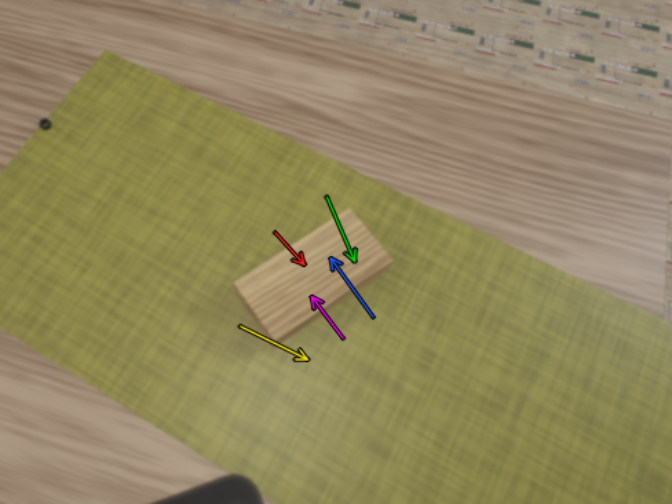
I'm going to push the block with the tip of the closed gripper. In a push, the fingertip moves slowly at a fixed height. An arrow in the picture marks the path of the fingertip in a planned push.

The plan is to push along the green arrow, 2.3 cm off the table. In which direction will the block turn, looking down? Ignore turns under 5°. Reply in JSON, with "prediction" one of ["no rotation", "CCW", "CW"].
{"prediction": "CW"}
